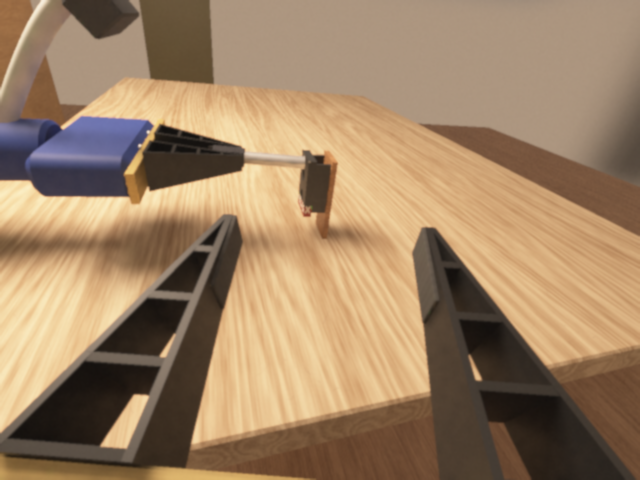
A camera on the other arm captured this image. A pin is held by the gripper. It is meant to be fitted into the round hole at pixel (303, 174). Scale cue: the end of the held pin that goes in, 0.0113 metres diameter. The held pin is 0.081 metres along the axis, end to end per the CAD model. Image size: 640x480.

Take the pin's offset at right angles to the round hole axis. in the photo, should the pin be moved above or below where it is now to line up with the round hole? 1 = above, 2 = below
2
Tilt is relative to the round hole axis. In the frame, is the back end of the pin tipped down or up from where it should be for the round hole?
up
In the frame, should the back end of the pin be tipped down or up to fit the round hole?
down
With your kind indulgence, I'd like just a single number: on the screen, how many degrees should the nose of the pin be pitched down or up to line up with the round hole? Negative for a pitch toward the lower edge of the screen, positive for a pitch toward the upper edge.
+3°
